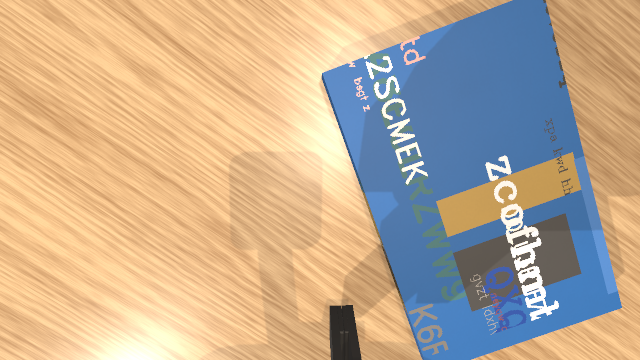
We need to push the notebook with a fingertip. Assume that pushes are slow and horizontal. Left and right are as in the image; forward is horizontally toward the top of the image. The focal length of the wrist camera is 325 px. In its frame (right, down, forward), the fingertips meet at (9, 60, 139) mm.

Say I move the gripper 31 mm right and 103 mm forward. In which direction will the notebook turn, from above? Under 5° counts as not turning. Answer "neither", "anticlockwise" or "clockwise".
clockwise
